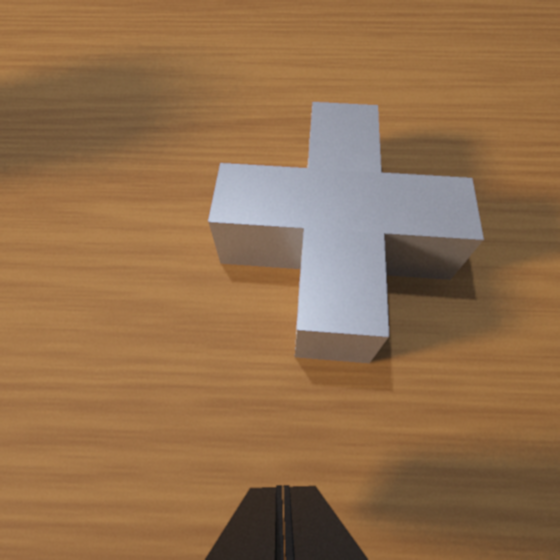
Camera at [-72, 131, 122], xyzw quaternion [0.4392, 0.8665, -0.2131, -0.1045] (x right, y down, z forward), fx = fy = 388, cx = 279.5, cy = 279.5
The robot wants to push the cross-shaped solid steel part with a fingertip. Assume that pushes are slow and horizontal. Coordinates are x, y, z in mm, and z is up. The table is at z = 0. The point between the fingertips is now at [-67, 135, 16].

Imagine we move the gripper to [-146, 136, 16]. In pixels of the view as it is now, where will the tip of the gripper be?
[436, 273]

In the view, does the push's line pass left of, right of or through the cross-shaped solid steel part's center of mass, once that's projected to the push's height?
Right of it

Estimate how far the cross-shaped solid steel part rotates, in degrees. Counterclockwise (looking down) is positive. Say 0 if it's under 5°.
31

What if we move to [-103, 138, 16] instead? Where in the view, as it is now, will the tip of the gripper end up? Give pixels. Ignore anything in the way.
[374, 392]

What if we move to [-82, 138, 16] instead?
[330, 464]
